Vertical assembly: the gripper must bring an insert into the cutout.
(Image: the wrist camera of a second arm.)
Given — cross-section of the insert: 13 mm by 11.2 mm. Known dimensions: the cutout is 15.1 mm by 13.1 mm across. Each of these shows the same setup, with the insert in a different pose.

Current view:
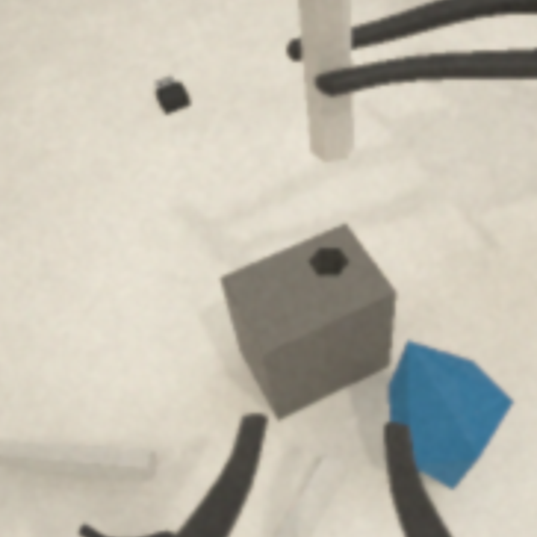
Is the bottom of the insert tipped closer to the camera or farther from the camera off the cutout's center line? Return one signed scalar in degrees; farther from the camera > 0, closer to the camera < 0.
-2.4
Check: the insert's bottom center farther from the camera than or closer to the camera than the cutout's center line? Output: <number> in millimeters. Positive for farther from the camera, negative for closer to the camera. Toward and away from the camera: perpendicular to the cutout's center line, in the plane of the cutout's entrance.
-2.3
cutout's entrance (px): (328, 261)
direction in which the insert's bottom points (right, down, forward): [0.00, 0.51, 0.86]

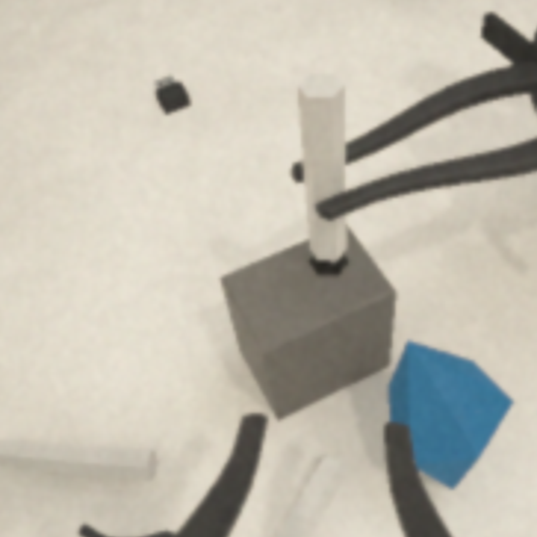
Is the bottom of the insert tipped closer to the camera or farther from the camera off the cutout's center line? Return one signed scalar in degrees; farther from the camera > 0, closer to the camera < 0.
0.0
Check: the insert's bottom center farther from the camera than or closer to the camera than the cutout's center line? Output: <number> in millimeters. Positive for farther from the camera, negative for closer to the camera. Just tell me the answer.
0.0
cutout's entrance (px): (328, 261)
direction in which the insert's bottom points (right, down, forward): [-0.02, 0.47, 0.88]

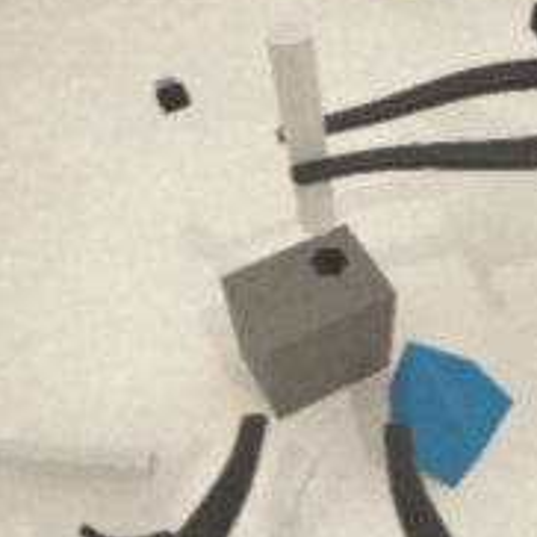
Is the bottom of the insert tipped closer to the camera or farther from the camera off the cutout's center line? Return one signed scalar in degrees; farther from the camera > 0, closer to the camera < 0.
-3.7
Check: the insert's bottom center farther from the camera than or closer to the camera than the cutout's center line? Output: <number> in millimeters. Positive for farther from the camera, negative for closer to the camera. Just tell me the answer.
-2.1
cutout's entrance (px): (328, 261)
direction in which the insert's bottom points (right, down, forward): [0.05, 0.52, 0.85]

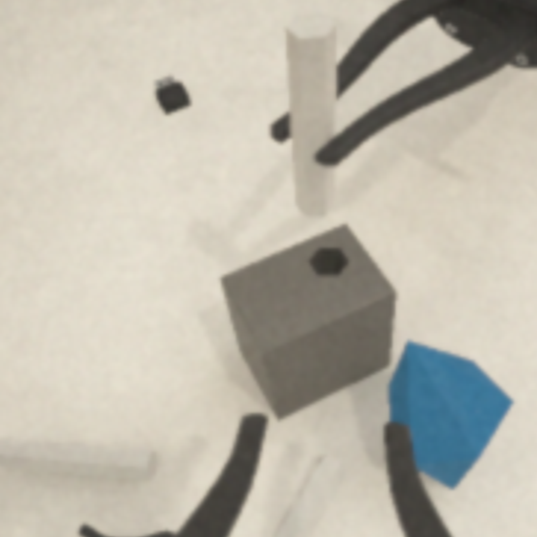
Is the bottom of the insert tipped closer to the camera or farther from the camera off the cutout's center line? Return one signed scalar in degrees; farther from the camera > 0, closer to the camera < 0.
+2.3
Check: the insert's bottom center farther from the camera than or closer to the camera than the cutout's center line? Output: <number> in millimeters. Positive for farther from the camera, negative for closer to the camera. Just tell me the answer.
+3.1
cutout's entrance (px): (328, 261)
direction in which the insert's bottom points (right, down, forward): [-0.04, 0.44, 0.90]

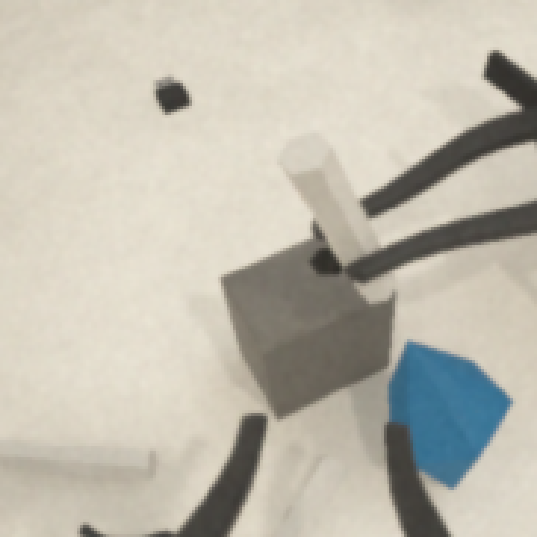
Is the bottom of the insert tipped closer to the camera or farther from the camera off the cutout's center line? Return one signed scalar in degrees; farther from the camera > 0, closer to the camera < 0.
+9.6
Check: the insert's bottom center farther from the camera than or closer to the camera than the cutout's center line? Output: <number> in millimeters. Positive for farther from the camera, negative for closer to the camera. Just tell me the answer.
-24.9
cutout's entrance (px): (328, 261)
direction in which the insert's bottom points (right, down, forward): [0.25, 0.31, 0.92]

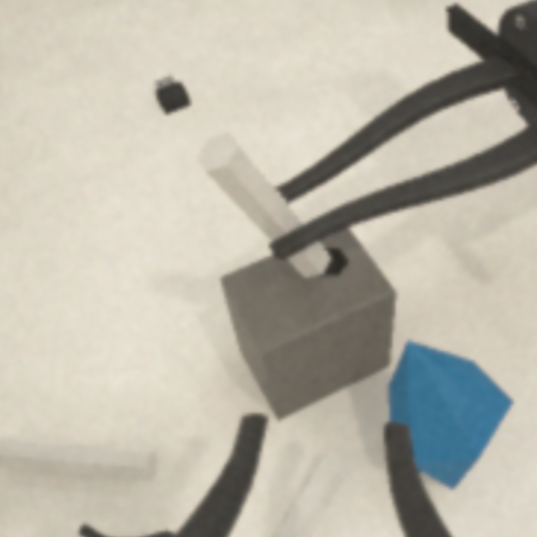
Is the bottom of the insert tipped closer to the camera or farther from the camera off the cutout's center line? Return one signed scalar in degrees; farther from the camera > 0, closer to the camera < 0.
+10.3
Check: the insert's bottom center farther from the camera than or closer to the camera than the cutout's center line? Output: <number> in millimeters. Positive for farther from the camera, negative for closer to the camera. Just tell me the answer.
-2.8
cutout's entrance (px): (328, 261)
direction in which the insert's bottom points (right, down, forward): [0.29, 0.27, 0.92]

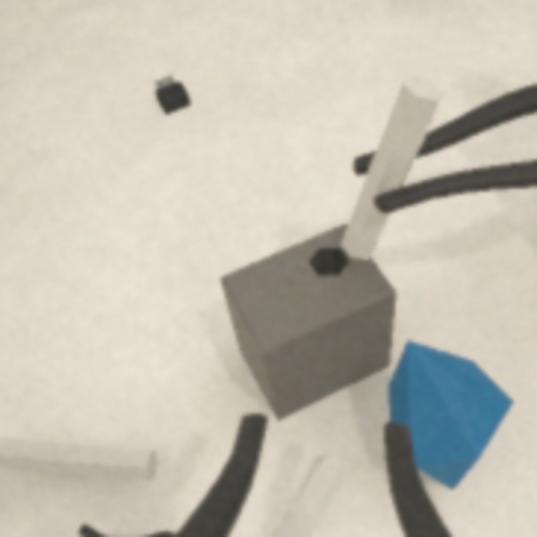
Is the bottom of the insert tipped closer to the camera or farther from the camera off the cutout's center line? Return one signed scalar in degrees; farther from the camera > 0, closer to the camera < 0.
-4.0
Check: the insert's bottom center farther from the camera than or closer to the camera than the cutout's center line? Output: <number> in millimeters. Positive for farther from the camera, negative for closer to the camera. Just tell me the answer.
+5.1
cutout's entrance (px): (328, 261)
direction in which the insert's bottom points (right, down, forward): [-0.28, 0.52, 0.81]

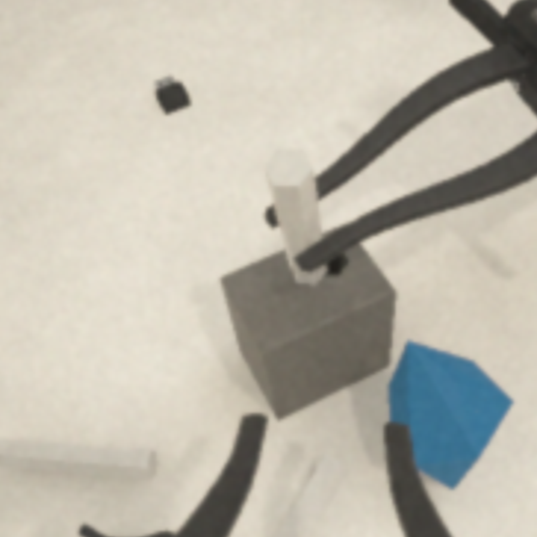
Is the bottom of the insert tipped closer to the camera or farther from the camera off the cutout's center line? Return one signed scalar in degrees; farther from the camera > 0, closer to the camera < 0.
+15.5
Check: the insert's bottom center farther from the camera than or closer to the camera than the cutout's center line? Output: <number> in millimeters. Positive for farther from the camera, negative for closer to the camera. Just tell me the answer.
-4.1
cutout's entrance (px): (328, 261)
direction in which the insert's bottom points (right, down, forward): [-0.01, 0.22, 0.98]
